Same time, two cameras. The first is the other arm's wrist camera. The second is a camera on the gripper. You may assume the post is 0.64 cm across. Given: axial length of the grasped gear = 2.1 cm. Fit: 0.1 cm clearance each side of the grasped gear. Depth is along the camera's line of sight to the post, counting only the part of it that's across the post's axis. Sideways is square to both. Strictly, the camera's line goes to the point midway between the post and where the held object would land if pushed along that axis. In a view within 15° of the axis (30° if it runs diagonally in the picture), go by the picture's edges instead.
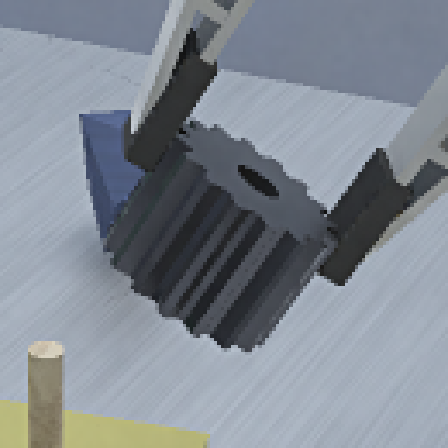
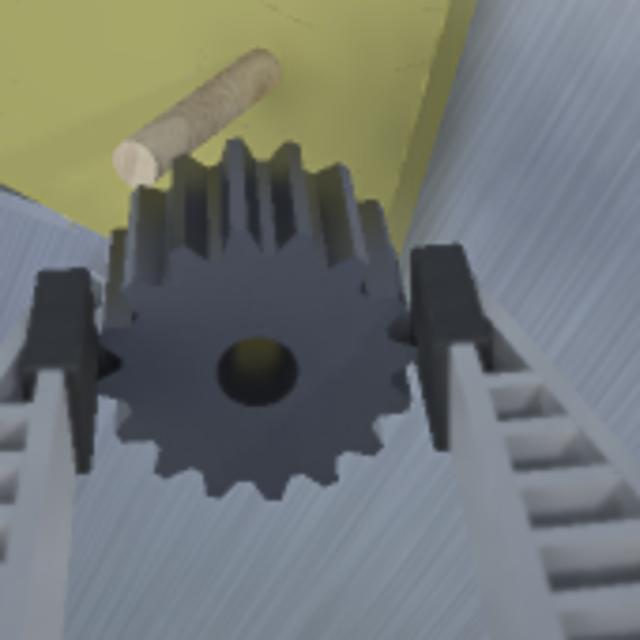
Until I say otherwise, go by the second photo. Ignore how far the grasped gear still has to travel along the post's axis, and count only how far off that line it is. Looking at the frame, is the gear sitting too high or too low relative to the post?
Too low

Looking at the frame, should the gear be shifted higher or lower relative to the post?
Higher

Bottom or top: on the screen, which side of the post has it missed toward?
bottom

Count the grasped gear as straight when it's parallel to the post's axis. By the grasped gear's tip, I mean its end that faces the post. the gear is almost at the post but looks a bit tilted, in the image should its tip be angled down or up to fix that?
its tip should be angled down.

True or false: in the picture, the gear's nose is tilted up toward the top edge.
True

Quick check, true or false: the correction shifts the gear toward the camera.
False

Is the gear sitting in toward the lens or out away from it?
in

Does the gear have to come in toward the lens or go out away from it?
out

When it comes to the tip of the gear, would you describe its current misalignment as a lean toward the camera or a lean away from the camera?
Away

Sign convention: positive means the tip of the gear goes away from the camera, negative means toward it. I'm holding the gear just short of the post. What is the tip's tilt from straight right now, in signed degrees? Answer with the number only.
23

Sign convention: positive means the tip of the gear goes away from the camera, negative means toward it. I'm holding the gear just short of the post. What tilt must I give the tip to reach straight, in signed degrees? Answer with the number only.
-23
